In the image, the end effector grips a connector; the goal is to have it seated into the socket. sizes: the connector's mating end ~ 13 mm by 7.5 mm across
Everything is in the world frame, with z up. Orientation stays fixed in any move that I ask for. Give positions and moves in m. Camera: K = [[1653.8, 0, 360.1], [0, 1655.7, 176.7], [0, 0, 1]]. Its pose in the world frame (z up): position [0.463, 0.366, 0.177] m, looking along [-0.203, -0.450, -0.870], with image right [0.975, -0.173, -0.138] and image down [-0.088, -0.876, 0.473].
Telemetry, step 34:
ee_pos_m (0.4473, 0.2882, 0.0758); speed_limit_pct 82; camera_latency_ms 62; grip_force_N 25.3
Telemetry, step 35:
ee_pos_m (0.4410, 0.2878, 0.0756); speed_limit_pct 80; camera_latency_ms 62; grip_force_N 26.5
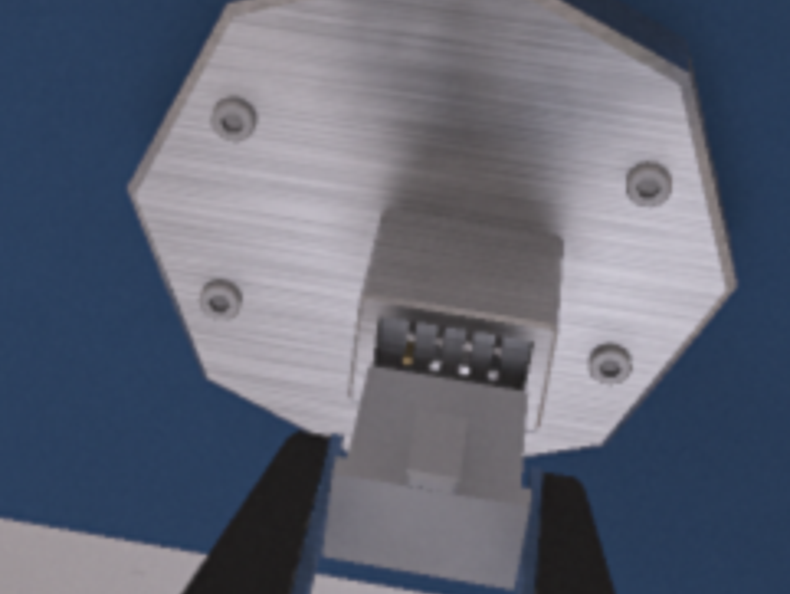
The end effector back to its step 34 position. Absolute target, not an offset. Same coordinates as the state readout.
(0.4473, 0.2882, 0.0758)
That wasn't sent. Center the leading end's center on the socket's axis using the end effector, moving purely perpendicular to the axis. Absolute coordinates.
(0.4410, 0.2878, 0.0756)
